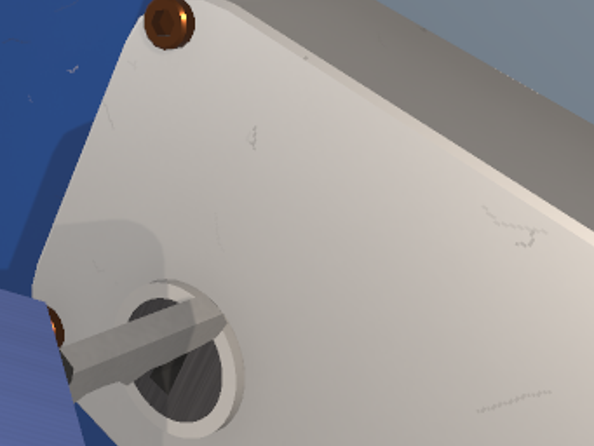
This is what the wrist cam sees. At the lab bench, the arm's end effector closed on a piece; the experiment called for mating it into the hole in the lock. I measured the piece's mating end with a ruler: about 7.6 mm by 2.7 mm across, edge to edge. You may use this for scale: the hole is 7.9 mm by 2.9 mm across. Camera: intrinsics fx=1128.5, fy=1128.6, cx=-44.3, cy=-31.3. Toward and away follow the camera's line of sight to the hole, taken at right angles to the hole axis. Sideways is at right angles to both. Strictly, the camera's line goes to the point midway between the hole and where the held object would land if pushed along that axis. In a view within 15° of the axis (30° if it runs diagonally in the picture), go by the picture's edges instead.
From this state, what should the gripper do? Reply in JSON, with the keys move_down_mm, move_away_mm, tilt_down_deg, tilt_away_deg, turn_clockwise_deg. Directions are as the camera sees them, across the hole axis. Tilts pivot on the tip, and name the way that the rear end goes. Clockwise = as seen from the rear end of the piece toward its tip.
{"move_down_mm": 2.1, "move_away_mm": 9.5, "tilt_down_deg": 0, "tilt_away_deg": 0, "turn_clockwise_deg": -10}
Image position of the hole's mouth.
[171, 359]
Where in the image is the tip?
[213, 320]
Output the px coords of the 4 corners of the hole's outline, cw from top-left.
[174, 323], [193, 341], [168, 395], [149, 377]
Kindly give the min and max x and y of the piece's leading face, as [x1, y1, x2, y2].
[199, 303, 227, 337]
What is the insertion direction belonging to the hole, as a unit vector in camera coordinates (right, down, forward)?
[0.75, -0.03, 0.66]
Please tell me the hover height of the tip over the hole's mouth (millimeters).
1.9
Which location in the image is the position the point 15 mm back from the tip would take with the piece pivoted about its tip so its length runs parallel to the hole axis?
[121, 356]
